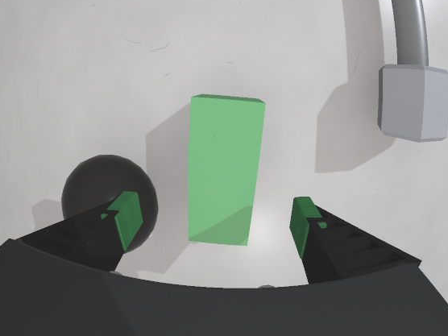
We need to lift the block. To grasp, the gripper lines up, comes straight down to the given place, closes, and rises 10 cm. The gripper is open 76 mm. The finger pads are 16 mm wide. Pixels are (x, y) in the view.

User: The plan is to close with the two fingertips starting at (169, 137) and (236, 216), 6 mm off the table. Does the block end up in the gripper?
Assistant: No.
